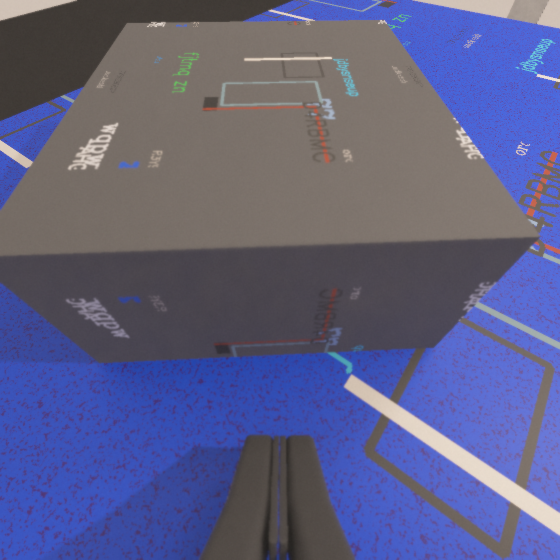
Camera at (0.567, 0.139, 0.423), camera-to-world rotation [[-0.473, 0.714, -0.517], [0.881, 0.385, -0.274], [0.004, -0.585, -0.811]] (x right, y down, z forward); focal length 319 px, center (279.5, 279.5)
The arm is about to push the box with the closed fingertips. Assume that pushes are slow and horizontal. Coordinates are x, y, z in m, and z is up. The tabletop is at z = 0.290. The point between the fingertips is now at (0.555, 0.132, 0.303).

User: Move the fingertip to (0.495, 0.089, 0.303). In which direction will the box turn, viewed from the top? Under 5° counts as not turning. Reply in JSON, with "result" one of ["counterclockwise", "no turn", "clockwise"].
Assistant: {"result": "no turn"}
